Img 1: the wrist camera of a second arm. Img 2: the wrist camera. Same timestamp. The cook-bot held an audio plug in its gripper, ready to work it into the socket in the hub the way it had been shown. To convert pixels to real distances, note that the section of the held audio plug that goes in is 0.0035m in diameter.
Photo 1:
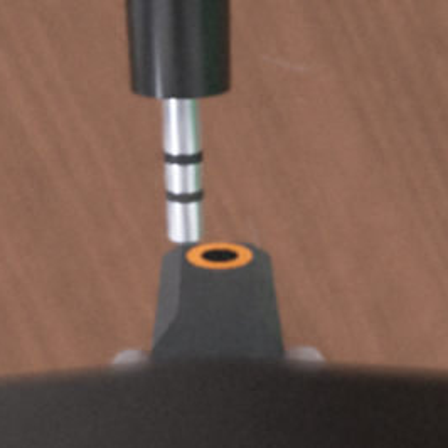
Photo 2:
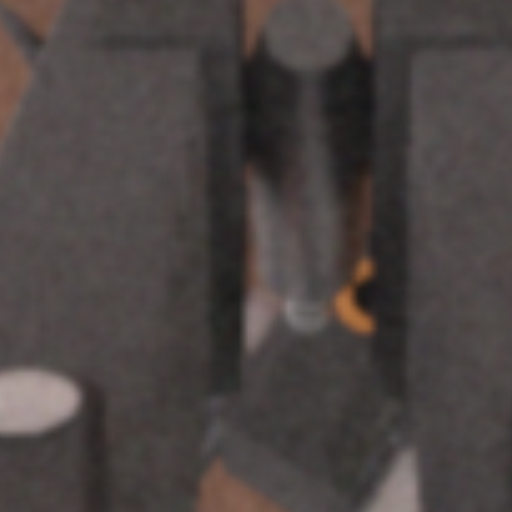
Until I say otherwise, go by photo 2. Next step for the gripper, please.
Move the audio plug 5.6 mm right and 3.6 mm away from the camera. Then guide it straight in.
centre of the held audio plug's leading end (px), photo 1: (186, 240)
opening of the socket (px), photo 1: (219, 255)
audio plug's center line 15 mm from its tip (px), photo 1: (180, 76)
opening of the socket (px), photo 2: (372, 296)
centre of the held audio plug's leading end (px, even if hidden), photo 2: (307, 315)
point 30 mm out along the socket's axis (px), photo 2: (383, 152)
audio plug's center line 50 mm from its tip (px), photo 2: (307, 35)
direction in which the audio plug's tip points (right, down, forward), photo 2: [0.05, 0.51, 0.86]
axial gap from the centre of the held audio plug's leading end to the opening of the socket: 4.0 mm
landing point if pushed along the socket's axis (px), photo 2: (307, 331)
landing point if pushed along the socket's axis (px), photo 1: (187, 278)
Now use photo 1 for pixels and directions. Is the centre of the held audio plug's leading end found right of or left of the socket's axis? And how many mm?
left, 3.3 mm
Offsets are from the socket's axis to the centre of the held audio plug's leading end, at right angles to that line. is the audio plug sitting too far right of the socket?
no
